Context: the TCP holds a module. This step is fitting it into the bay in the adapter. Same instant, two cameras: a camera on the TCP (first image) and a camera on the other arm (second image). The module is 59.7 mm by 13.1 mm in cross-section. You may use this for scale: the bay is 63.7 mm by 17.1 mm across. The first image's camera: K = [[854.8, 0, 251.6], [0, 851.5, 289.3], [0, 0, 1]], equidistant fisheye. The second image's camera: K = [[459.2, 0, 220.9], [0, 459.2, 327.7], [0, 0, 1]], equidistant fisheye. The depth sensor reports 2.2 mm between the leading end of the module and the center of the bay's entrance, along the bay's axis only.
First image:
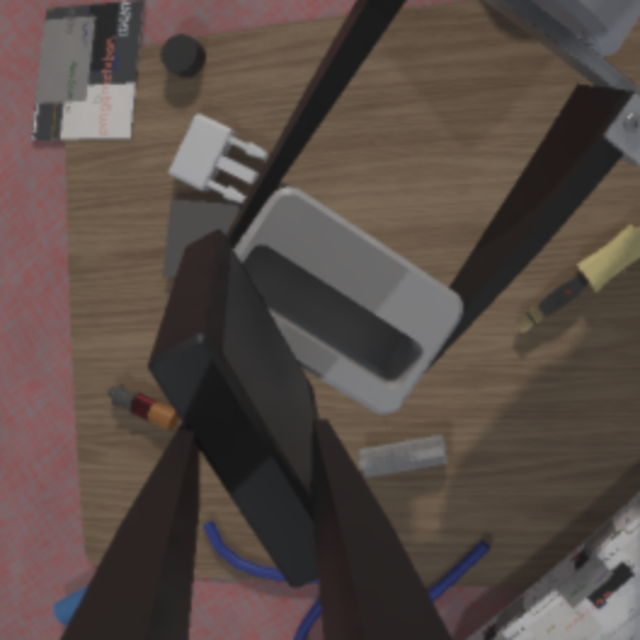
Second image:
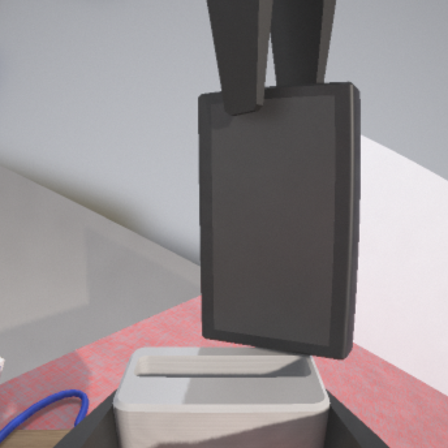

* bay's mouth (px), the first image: [330, 318]
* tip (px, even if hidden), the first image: [250, 321]
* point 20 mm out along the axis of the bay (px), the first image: [339, 333]
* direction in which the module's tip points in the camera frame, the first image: [0.00, -0.27, 0.96]
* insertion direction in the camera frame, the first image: [-0.05, -0.18, 0.98]
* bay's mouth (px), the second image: [222, 366]
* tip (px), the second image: [274, 344]
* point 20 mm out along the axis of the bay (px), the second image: [222, 314]
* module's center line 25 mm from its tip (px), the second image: [276, 281]
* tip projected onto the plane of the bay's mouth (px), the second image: [274, 350]
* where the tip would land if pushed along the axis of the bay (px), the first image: [250, 319]

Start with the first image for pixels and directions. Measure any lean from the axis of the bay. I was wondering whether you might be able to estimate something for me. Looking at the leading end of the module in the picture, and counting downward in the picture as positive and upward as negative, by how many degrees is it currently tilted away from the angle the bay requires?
-5°

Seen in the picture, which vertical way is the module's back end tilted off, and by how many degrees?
Down, 5°

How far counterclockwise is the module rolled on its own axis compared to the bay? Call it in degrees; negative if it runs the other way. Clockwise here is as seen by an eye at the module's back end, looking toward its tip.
-28

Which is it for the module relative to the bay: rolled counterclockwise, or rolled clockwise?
clockwise

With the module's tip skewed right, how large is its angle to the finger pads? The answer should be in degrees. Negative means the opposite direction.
0

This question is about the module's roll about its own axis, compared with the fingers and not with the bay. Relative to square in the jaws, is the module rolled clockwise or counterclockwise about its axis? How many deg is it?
29 degrees counterclockwise

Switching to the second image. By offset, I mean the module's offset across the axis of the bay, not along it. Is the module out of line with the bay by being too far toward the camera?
No

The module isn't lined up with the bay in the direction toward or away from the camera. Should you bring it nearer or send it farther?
Nearer

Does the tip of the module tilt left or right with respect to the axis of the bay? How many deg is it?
1 degree right

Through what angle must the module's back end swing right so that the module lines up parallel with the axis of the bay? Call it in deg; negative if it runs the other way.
1
